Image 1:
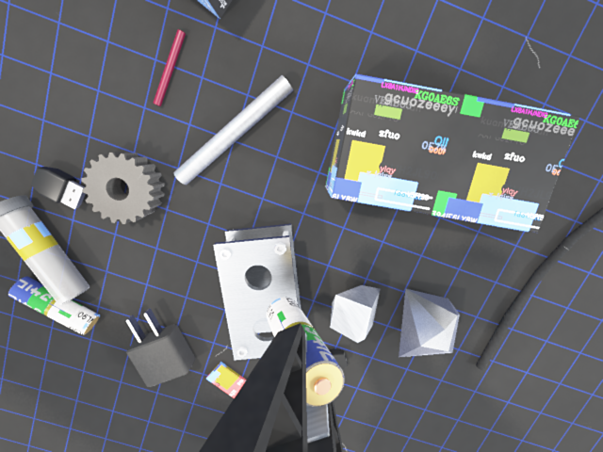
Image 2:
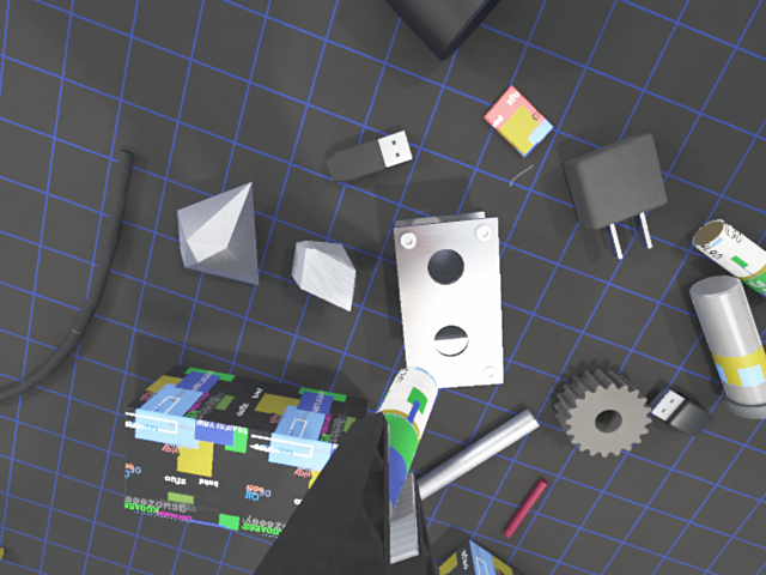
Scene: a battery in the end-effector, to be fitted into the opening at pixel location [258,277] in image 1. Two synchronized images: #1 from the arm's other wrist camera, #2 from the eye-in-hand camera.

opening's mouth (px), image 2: (451, 341)
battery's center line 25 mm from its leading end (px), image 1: (298, 341)
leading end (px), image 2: (416, 384)

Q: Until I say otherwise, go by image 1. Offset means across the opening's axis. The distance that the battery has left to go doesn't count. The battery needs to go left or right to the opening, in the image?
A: Left

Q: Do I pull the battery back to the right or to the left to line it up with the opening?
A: left

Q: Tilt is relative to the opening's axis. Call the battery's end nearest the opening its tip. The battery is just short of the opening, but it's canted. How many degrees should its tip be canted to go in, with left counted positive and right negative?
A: -15°
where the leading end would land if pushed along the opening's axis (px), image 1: (287, 277)
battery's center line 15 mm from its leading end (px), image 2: (404, 411)

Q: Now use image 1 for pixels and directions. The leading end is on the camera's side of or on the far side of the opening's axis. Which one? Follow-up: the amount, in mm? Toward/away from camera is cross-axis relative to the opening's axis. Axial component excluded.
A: 4 mm to the camera's side

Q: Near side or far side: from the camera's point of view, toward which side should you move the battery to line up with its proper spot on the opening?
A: Far side
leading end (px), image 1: (282, 312)
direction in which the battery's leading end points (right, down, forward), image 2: [0.32, -0.33, 0.89]
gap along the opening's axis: 38 mm
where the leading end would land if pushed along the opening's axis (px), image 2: (413, 340)

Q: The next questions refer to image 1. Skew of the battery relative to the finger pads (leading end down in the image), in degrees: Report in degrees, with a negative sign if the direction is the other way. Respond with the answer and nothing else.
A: -2
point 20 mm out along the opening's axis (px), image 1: (252, 294)

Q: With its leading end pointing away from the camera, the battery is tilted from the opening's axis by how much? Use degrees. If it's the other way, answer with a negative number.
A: 8
